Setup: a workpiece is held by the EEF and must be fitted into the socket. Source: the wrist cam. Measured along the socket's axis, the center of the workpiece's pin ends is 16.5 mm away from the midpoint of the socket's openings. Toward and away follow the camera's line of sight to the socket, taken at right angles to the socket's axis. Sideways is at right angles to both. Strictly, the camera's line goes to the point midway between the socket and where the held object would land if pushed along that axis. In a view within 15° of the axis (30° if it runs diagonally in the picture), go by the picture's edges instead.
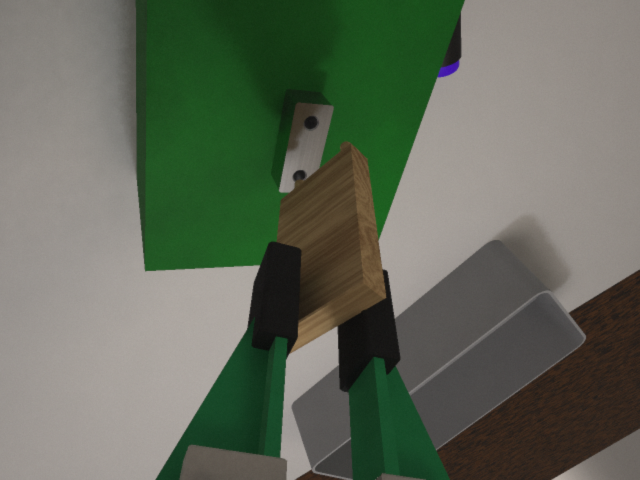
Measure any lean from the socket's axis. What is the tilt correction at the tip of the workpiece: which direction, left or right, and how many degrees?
Left, 18°
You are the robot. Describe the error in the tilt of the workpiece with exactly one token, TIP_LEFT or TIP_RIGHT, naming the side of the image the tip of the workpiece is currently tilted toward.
TIP_RIGHT
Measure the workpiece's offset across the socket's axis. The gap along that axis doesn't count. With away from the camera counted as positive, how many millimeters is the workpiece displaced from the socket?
-1.8 mm
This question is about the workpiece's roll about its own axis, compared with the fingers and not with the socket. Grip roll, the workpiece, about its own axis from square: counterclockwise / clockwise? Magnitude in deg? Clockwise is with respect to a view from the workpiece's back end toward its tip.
clockwise, 27 degrees
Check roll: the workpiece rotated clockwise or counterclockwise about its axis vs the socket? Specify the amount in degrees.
clockwise, 32 degrees
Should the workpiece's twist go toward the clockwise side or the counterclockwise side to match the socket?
counterclockwise
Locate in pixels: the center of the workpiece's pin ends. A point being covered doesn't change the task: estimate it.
(322, 165)
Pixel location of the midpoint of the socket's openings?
(305, 150)
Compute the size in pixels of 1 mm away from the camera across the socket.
2.2
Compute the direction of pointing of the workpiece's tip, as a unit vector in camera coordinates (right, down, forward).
[0.00, -0.67, 0.74]
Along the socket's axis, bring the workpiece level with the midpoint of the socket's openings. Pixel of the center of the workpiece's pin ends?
(308, 144)
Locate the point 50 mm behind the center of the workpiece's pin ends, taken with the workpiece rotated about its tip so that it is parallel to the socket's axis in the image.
(381, 252)
